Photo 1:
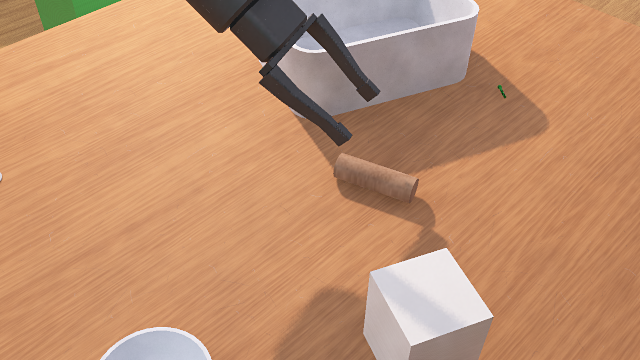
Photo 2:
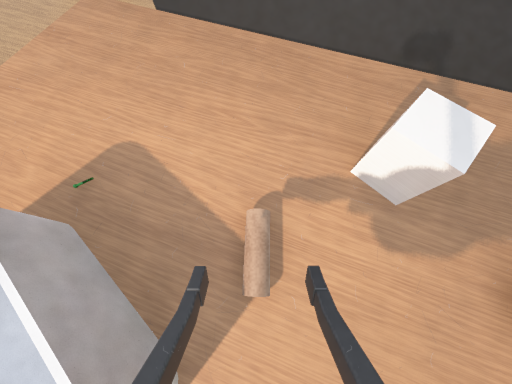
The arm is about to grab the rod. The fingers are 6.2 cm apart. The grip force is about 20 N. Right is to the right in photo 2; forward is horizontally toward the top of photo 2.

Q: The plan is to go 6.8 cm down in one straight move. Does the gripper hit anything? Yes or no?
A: No
